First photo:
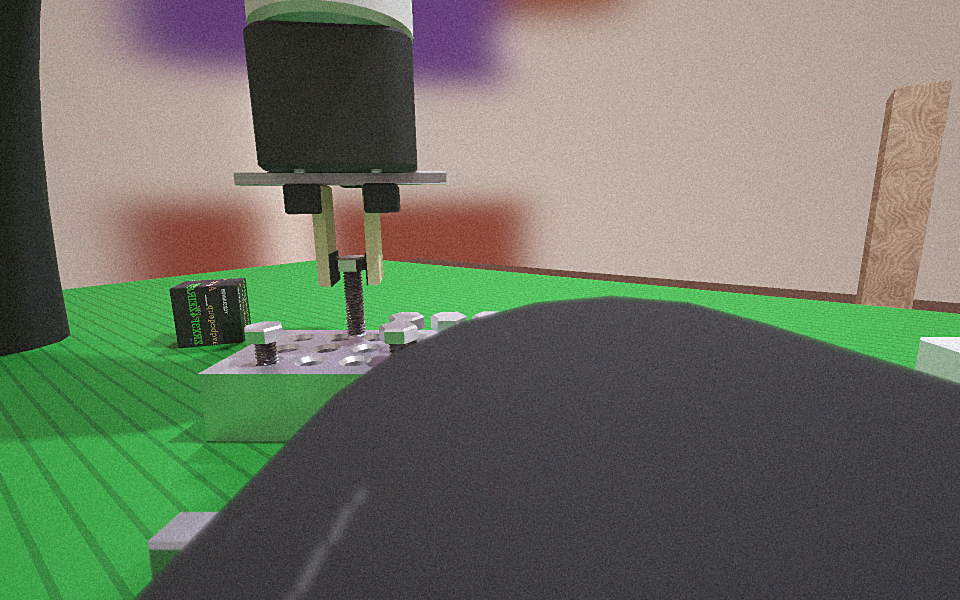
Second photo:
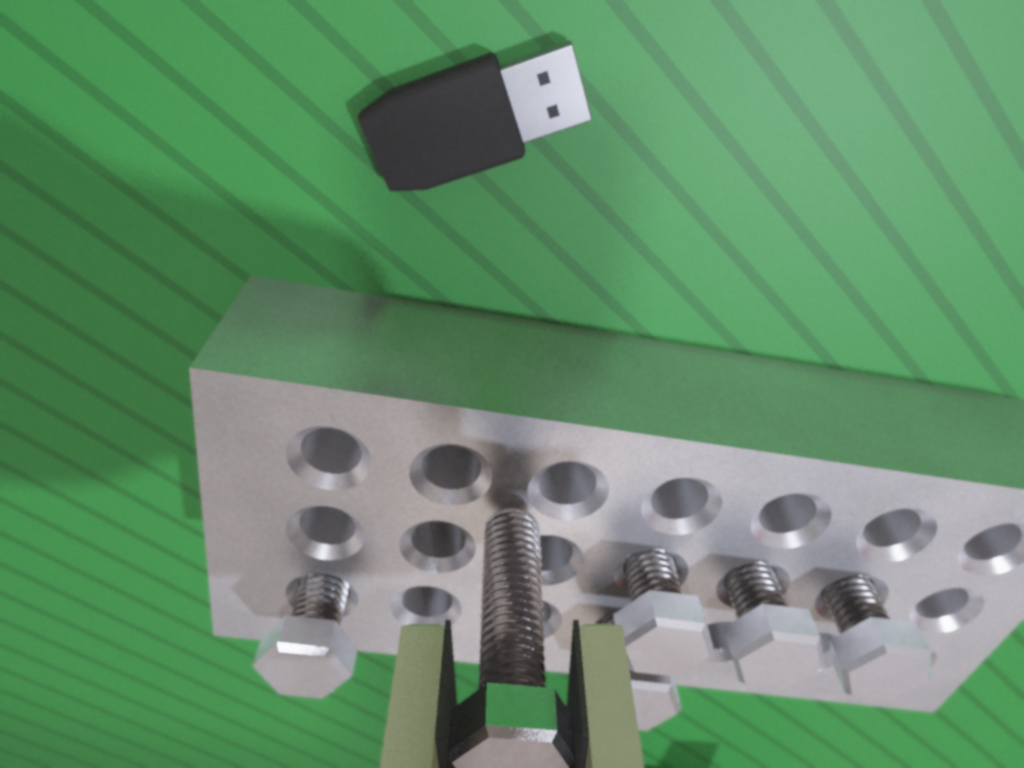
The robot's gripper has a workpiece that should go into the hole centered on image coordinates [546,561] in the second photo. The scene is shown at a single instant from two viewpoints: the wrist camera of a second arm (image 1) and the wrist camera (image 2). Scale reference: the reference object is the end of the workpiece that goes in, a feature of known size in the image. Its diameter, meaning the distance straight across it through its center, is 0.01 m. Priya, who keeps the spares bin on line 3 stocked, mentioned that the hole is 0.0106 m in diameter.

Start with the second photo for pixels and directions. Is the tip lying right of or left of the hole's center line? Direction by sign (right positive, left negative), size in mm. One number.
-6.2
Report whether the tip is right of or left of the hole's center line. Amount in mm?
left, 6.2 mm
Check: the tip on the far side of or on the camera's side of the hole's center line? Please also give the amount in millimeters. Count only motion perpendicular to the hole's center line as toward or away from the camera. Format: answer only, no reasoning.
camera's side, 13.6 mm
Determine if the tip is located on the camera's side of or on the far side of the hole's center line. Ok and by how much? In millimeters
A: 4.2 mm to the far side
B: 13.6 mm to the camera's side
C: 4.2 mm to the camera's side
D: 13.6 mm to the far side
B
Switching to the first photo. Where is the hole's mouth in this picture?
(367, 348)
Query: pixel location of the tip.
(356, 334)
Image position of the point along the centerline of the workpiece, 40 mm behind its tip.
(351, 260)
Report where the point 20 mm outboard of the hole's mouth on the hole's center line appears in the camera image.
(364, 310)
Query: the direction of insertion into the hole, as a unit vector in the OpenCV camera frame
[0.01, 0.98, 0.20]
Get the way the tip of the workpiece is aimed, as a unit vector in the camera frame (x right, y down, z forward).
[0.01, 0.98, 0.20]
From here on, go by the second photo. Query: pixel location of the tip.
(511, 526)
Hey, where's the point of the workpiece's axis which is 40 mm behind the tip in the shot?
(512, 750)
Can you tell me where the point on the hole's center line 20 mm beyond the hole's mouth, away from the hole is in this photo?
(551, 652)
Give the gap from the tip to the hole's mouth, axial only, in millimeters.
3.7 mm
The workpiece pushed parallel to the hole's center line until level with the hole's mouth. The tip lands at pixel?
(511, 511)
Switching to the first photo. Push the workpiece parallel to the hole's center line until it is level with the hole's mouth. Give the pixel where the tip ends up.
(357, 341)
